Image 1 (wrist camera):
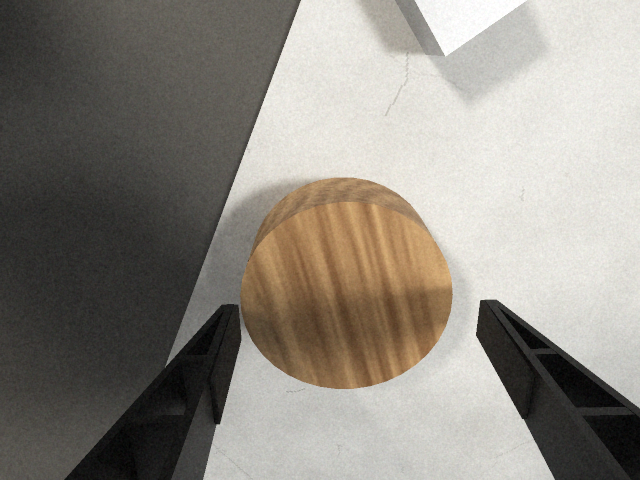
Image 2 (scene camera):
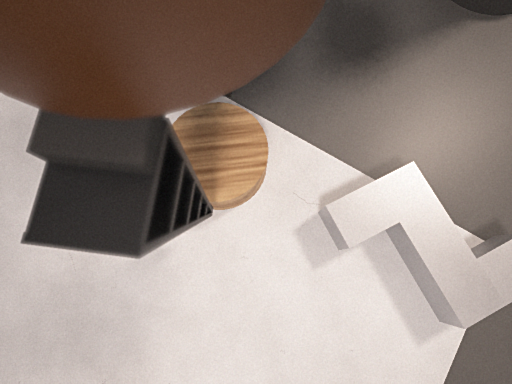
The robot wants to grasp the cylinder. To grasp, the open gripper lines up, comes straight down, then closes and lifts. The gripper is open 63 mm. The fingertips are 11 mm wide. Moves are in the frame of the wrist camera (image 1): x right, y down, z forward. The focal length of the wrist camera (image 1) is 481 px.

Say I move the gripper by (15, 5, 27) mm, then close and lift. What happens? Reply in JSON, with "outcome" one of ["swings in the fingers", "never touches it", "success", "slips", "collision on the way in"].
{"outcome": "collision on the way in"}

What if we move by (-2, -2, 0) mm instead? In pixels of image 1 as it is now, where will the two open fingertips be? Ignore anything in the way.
(231, 312) and (468, 308)

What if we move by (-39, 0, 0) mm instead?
(91, 321) and (329, 317)

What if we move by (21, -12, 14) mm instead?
(319, 274) and (532, 270)

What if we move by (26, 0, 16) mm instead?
(336, 312) and (548, 309)
